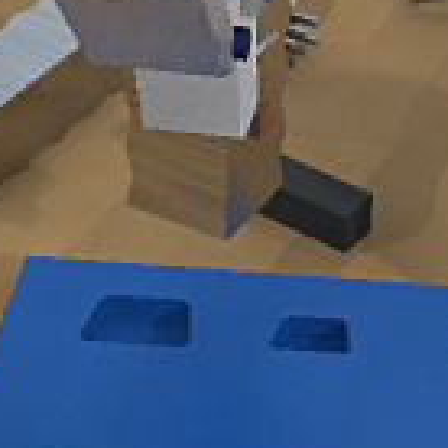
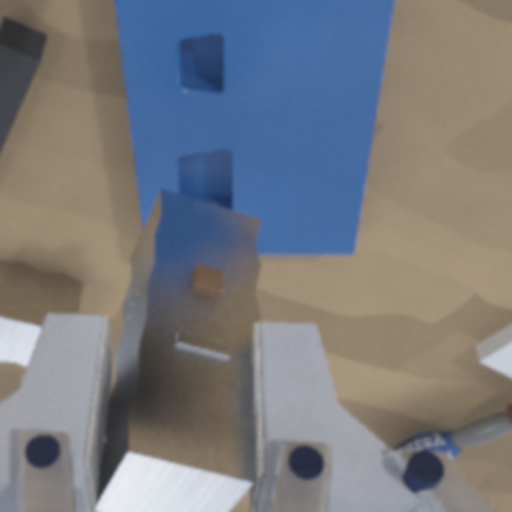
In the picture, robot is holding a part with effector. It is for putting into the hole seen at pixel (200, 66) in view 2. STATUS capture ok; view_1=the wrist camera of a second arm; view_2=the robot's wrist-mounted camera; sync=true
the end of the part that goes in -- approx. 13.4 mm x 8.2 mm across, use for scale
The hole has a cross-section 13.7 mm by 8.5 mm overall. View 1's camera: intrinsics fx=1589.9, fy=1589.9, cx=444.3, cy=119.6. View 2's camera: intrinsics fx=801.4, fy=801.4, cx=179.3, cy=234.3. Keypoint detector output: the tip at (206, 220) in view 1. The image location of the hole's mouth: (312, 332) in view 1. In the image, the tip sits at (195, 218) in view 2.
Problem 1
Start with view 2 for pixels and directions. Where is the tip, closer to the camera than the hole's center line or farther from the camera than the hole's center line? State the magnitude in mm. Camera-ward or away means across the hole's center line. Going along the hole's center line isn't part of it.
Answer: 18.1 mm farther
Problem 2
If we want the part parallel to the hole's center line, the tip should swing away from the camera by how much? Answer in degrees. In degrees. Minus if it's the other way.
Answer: -2
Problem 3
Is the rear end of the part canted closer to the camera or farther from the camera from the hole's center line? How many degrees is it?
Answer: 2° closer
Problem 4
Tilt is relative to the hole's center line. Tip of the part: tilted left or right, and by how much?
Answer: Right by 2°
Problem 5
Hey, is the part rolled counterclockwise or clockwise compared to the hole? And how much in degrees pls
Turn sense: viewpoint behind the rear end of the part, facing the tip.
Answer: 22° clockwise
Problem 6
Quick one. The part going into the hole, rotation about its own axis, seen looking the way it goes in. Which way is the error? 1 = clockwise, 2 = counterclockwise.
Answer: 1
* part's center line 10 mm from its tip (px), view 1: (206, 172)
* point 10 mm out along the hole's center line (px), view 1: (312, 290)
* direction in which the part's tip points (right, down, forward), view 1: [-0.09, 0.82, 0.56]
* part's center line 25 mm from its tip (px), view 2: (186, 321)
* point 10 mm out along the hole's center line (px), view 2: (199, 97)
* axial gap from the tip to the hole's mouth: 23.0 mm
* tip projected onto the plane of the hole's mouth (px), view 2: (198, 138)
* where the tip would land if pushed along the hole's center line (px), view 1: (211, 321)
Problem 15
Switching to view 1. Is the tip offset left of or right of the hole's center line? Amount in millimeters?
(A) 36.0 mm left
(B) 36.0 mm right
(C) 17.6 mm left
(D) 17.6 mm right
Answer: C
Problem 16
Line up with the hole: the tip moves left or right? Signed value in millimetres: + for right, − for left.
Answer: 17.6
